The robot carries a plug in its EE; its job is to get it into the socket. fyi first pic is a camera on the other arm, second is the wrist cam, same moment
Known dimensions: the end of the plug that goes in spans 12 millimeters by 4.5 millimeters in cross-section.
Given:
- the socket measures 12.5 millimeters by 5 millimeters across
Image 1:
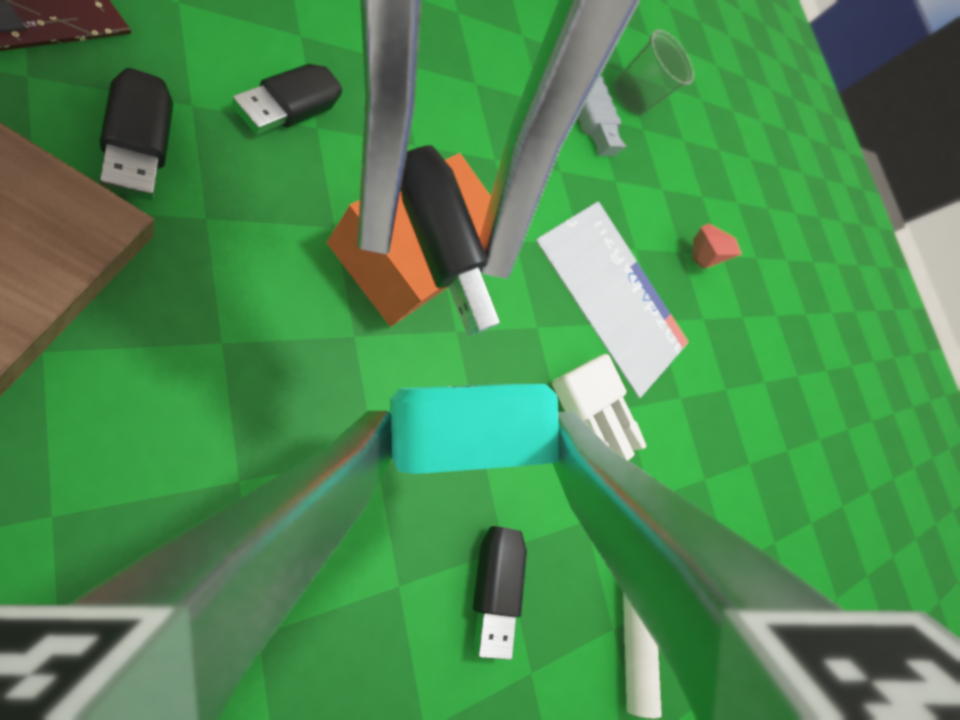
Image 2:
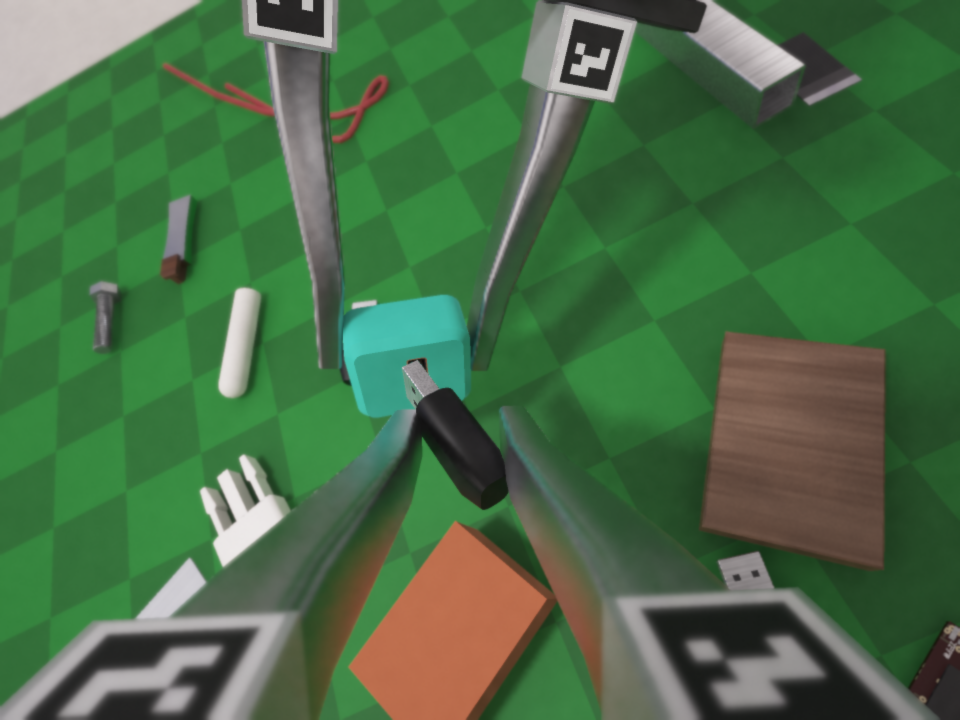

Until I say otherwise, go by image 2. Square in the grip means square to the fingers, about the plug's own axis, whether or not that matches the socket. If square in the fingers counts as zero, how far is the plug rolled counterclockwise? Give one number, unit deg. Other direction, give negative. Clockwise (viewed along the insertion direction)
-0.4
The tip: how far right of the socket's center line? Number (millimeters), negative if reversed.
-2.0
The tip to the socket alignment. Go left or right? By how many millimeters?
Right, 2.0 mm
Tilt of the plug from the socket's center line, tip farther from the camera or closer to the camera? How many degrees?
Closer, 1.5°
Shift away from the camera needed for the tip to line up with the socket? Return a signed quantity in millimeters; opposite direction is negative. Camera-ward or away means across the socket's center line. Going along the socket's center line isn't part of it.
+12.0
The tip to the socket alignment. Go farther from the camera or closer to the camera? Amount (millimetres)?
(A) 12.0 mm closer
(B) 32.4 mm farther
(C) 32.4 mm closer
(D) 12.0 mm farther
D
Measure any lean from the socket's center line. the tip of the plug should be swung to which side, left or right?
right
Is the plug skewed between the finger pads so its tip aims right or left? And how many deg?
Left, 30.4°
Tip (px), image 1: (483, 330)
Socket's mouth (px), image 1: (462, 386)
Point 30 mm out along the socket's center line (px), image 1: (458, 257)
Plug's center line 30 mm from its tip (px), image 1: (430, 196)
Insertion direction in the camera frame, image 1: [0.03, 1.00, -0.04]
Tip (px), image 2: (411, 378)
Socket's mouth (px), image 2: (418, 374)
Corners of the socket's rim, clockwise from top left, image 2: (407, 360), (425, 357), (428, 386), (411, 389)
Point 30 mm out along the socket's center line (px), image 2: (436, 461)
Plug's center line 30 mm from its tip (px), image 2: (474, 465)
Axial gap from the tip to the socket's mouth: 11.8 mm
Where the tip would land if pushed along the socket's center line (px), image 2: (405, 346)
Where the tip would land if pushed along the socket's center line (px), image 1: (484, 386)
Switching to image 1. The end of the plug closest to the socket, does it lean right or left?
It leans right.
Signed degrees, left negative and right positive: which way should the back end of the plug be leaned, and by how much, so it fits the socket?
+19.5°
